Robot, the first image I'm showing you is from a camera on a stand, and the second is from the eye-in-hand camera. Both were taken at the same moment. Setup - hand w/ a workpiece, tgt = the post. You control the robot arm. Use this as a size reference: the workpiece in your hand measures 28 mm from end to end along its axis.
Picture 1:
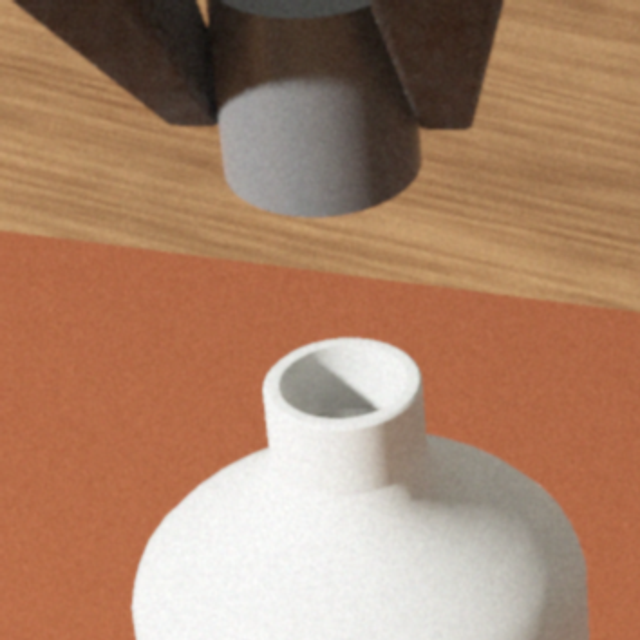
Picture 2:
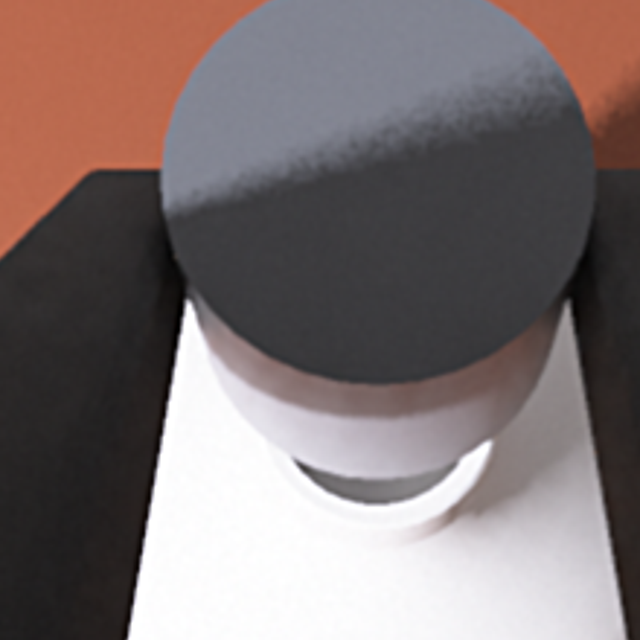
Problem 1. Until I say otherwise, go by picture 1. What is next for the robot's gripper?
It's lined up and straight, so slide it straight on.
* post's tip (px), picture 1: [343, 381]
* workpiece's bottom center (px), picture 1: [323, 165]
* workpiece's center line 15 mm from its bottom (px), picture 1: [314, 62]
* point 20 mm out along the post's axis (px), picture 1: [331, 254]
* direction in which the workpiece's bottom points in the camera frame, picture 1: [-0.02, 0.80, 0.60]
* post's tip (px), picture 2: [377, 405]
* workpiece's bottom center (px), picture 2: [378, 303]
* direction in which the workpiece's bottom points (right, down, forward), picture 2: [0.00, 0.28, 0.96]
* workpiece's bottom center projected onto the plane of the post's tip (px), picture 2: [378, 407]
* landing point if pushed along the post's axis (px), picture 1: [343, 382]
